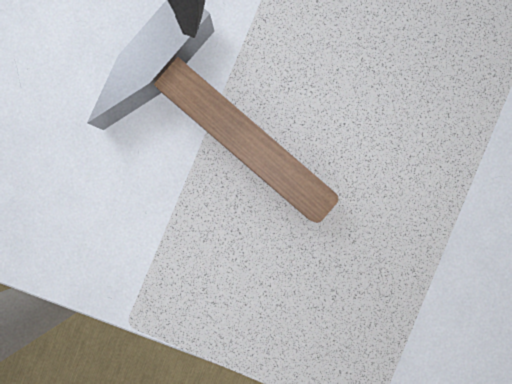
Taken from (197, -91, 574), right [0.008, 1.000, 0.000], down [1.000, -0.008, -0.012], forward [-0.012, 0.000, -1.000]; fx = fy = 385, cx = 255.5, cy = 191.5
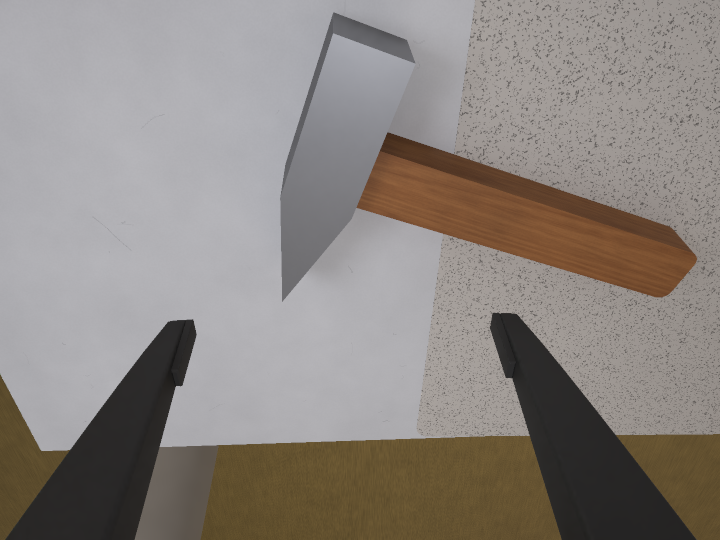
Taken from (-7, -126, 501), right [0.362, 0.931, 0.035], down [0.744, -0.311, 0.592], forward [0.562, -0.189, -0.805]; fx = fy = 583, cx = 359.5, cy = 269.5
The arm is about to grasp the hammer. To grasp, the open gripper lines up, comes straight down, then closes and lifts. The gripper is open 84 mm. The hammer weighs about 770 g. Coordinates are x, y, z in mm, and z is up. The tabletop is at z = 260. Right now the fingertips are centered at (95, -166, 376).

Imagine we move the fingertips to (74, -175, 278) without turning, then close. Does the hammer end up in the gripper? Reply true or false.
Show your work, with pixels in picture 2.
Open fingertips: (194, 132) and (403, 130)
Their height above the table: 18 mm
Way in: clear.
The fingers overlap it by 13 mm from their tips.
Width at the pads: 32 mm
Once gripped, the pads press on it about 10° from head-on.
Weight: about 770 g
Center of mass: (349, 157), 14 mm horizontally from the middle of where it's gripped
The pads can hold that.
Answer: true

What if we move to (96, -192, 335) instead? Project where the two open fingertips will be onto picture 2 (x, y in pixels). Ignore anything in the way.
(153, 271) and (394, 266)

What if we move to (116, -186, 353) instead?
(188, 341) and (434, 335)

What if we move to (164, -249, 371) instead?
(101, 505) and (321, 499)

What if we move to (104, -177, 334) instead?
(204, 271) and (440, 267)

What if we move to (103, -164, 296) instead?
(249, 203) and (458, 200)

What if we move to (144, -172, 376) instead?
(256, 432) and (507, 425)

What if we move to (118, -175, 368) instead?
(213, 365) and (475, 359)
